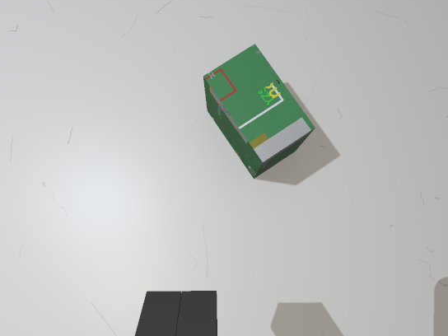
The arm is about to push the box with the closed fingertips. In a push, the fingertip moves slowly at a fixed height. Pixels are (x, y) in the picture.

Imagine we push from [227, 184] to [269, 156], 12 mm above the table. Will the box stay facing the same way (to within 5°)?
No
